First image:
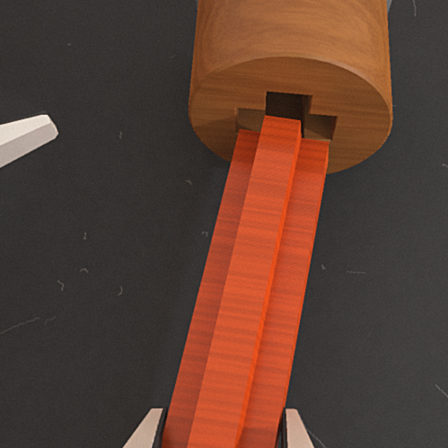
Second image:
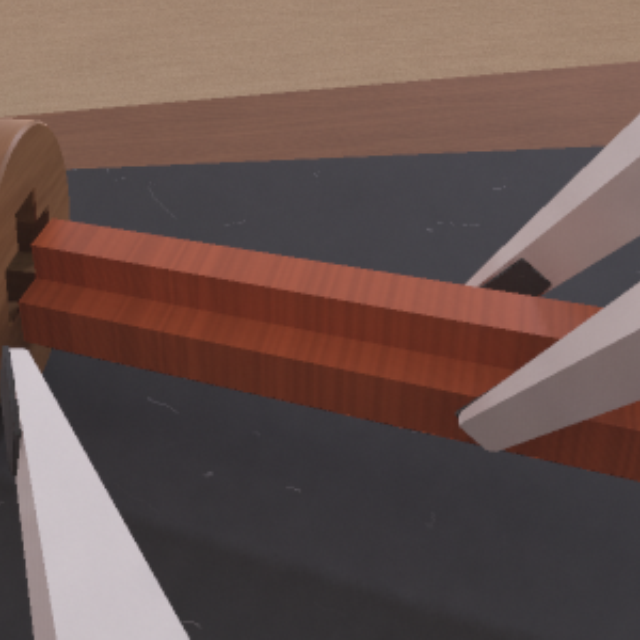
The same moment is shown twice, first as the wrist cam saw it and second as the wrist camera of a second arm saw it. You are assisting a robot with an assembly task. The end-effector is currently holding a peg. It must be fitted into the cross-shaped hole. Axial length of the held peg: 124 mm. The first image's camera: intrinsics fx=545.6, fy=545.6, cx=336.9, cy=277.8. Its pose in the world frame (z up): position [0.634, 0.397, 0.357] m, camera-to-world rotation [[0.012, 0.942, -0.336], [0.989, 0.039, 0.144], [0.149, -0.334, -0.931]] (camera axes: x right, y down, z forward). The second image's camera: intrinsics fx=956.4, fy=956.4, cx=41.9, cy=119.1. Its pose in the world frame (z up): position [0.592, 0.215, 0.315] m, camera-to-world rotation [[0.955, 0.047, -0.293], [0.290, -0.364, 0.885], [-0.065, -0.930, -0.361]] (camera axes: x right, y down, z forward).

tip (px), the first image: x=285, y=145
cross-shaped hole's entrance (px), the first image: x=285, y=125
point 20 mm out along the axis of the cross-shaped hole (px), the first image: x=284, y=178
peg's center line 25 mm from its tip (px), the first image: x=271, y=209
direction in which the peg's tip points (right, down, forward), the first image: [0.14, -0.92, 0.36]
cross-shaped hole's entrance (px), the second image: x=30, y=262
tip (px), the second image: x=49, y=283
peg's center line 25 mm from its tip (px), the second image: x=147, y=302
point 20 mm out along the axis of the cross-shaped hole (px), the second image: x=111, y=270
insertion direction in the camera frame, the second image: [-0.95, -0.05, 0.29]
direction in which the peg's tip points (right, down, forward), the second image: [-0.90, -0.10, 0.43]
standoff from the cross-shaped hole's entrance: 4 mm
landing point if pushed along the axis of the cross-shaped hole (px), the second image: x=31, y=281
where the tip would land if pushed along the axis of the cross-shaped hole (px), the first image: x=285, y=134
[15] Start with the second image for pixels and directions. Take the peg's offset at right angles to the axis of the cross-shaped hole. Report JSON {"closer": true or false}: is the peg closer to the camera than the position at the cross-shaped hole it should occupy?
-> {"closer": false}
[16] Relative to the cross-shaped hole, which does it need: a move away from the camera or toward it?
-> toward
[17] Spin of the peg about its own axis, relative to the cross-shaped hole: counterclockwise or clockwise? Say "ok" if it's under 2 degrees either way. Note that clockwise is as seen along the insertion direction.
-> counterclockwise
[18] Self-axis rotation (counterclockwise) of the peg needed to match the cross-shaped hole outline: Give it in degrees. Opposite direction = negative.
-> -6
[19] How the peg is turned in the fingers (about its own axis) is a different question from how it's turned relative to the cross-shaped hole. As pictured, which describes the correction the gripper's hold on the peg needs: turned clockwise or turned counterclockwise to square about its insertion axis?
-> It needs to be turned clockwise.
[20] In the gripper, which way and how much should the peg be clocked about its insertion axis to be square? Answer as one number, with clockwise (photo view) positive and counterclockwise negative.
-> 6°
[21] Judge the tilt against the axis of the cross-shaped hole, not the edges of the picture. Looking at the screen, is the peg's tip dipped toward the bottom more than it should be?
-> No
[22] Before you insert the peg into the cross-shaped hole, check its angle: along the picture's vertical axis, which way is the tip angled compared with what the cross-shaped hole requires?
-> Up
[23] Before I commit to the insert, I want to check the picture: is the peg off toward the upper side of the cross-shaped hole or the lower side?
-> It's off toward the lower side in the picture.
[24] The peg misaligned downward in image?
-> Yes
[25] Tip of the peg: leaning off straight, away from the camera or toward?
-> Away
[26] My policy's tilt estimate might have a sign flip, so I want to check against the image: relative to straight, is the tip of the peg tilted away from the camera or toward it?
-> The tip is tilted away from the camera.
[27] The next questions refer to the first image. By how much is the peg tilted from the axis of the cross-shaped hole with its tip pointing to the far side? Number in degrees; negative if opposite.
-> 1
